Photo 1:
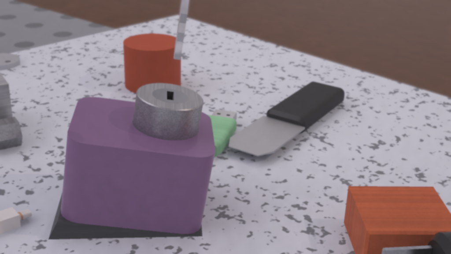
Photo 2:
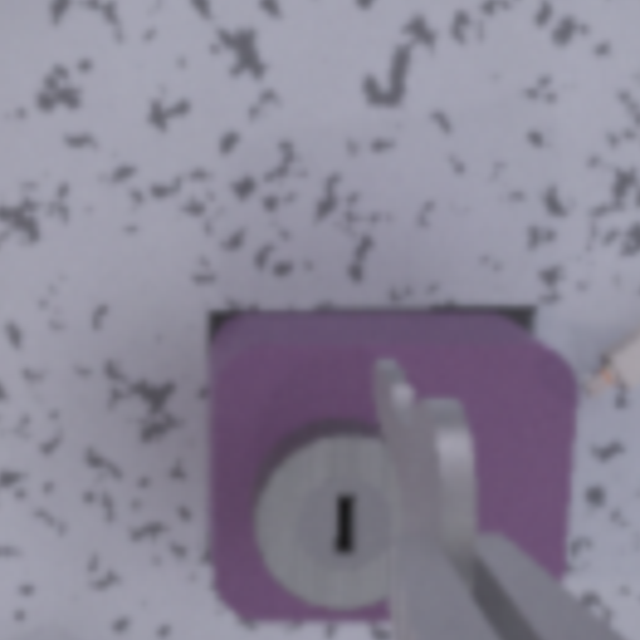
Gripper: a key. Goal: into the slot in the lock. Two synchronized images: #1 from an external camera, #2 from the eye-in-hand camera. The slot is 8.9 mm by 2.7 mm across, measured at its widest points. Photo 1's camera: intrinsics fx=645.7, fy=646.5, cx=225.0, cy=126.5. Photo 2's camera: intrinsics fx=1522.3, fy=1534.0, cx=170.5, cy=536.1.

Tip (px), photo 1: (177, 58)
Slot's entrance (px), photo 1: (170, 95)
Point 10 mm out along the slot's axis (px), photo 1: (173, 72)
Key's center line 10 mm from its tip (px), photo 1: (181, 29)
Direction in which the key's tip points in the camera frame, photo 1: [-0.16, 0.96, 0.23]
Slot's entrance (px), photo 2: (345, 524)
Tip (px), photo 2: (383, 370)
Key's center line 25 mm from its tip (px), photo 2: (410, 449)
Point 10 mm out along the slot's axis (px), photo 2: (353, 544)
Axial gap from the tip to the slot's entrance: 24.9 mm
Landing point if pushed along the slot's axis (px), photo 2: (360, 339)
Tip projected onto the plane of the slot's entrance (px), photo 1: (167, 124)
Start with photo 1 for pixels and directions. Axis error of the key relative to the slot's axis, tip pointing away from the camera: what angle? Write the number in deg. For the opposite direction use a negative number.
-11
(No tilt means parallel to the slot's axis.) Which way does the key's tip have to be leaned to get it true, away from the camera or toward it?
Away
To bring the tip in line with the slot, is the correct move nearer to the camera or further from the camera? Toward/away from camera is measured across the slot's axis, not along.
Further
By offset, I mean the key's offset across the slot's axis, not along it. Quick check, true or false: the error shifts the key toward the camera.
True
